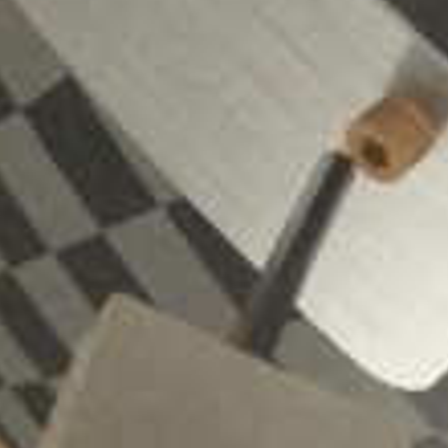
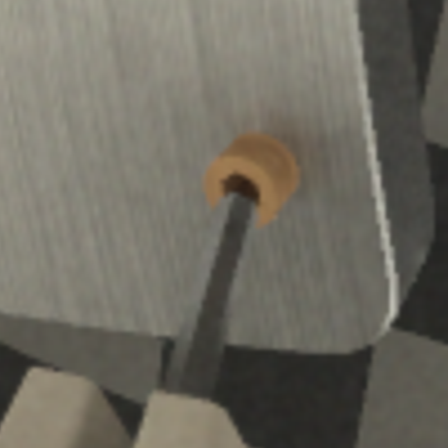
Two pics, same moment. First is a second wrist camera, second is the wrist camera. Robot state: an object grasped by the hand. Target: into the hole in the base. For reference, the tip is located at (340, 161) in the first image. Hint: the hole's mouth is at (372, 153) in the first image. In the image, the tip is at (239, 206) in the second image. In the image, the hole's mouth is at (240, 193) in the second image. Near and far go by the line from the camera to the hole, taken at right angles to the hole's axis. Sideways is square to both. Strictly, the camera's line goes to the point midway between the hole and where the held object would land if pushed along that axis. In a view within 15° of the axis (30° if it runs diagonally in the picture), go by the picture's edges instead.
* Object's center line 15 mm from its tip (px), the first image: (276, 290)
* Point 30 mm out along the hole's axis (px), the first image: (131, 356)
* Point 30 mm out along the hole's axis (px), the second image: (72, 393)
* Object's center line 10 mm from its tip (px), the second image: (211, 302)
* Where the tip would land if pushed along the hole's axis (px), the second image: (258, 183)
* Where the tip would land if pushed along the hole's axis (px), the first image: (370, 135)
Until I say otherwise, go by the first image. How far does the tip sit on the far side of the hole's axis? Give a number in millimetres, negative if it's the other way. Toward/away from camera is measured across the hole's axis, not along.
-1.5
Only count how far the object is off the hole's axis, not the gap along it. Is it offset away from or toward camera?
Toward
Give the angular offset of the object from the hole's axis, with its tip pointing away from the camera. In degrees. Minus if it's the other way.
8.0
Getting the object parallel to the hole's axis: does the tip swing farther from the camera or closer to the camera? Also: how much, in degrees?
8.0 deg closer
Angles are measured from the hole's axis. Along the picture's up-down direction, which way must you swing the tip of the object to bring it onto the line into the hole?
Downward
